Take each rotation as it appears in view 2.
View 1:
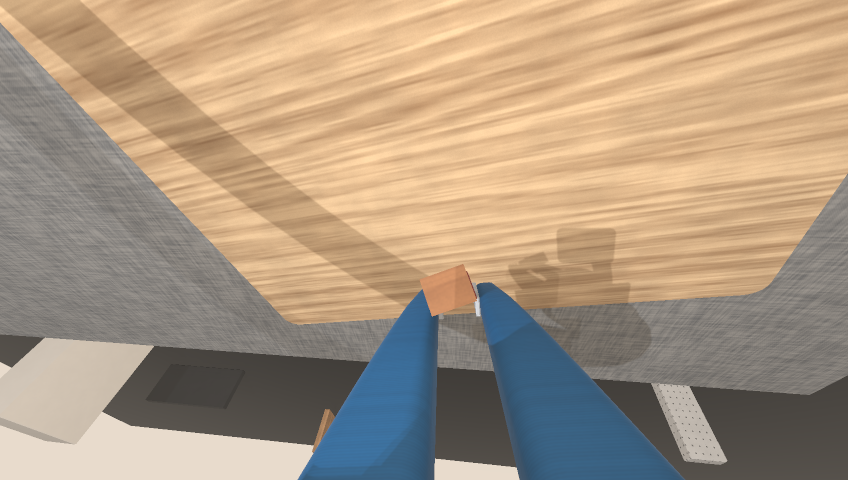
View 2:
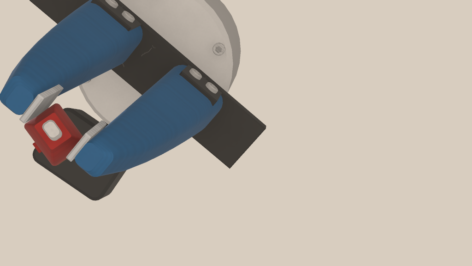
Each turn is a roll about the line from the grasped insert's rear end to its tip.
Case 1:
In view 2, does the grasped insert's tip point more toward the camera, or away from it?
Toward
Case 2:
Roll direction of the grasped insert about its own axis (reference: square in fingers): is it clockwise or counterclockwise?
Clockwise
